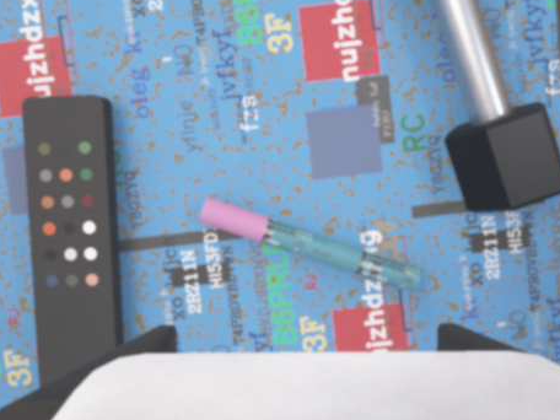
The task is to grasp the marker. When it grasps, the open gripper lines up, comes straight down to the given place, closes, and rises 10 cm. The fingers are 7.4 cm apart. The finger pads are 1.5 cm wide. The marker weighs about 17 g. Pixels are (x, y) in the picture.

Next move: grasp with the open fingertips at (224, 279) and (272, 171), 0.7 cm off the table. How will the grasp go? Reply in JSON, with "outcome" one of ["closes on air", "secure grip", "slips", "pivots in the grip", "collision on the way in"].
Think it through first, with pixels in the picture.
Way in: clear.
The fingers overlap it by 0.9 cm from their tips.
Width at the pads: 1.6 cm
Once gripped, the pads press on it head-on.
Weight: about 17 g
Center of mass: (309, 244), 4.0 cm horizontally from the middle of where it's gripped
The pads can hold that.
Answer: {"outcome": "secure grip"}
